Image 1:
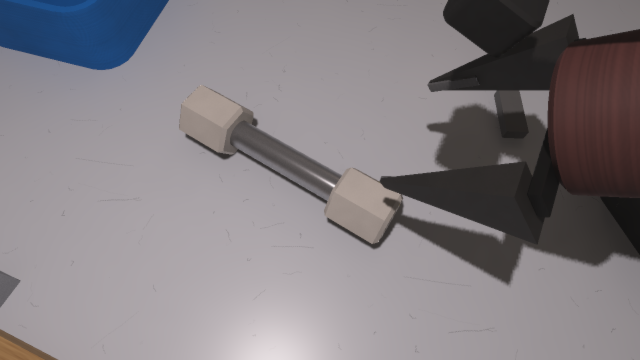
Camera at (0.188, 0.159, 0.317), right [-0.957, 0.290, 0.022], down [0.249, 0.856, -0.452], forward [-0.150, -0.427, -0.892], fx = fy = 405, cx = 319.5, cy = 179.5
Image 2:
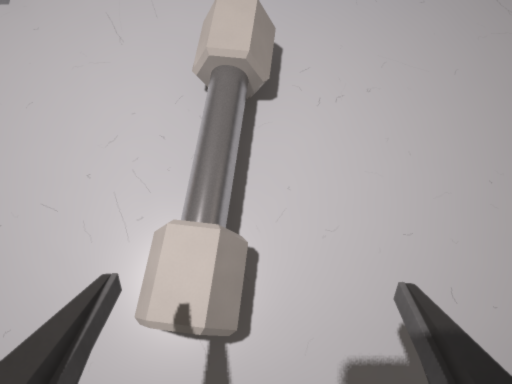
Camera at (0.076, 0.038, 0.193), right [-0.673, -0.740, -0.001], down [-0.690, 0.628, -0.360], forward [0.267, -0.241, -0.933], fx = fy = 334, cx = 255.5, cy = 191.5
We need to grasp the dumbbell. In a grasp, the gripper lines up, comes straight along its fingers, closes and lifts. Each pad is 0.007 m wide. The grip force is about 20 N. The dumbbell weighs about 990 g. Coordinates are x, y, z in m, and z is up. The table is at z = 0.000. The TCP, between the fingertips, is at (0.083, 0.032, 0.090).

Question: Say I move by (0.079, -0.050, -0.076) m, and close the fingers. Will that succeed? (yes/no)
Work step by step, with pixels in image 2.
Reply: Open fingertips: (162, 139) and (297, 142)
Their height above the table: 0.014 m
Way in: clear.
The fingers overlap it by 0.034 m from their tips.
Width at the pads: 0.024 m
Once gripped, the pads press on it about 5° from head-on.
Weight: about 990 g
Center of mass: (217, 148)
The pads can hold that.
Answer: yes

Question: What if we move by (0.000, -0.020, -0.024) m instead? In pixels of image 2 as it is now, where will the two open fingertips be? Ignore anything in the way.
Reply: (187, 252) and (404, 258)

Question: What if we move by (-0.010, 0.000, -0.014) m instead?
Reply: (153, 308) and (402, 316)
